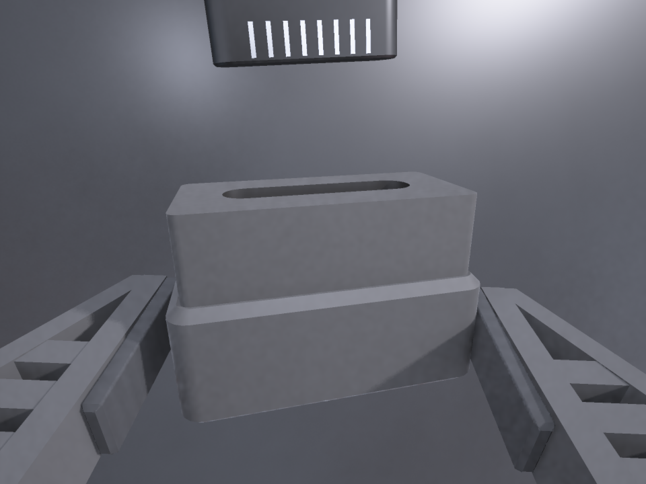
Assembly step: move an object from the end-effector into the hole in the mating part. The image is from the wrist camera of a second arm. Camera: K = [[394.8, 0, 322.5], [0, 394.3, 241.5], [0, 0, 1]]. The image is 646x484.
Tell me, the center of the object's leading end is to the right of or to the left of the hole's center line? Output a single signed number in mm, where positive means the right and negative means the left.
-1

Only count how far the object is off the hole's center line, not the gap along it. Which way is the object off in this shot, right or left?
It's off to the left.
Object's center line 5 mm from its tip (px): (305, 14)
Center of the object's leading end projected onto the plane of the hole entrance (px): (311, 181)

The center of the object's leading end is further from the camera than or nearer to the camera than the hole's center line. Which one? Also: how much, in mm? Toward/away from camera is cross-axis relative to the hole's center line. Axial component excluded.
Further, 5 mm

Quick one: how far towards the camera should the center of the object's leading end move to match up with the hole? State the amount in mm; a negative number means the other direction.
+5

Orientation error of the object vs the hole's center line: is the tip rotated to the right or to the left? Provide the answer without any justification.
Right

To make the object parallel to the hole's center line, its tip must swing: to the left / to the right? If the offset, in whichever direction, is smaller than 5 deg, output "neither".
neither
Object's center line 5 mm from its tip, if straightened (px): (307, 14)
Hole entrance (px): (319, 188)
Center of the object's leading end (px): (308, 62)
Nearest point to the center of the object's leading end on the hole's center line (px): (317, 58)

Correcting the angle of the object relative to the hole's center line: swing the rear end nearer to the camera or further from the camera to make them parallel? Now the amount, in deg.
Further, 1 deg
